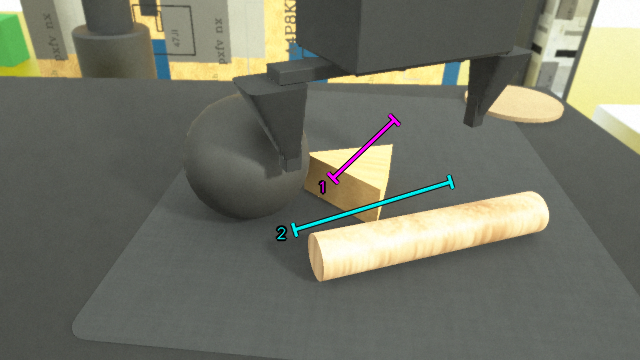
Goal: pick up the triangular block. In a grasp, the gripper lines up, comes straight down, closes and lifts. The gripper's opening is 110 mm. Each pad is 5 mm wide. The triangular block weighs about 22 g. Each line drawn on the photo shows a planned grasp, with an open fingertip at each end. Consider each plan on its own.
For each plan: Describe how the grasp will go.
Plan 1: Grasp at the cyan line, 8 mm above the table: A finger hits the ball on the way in.
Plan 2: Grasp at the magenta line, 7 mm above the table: A finger hits the triangular block on the way in.
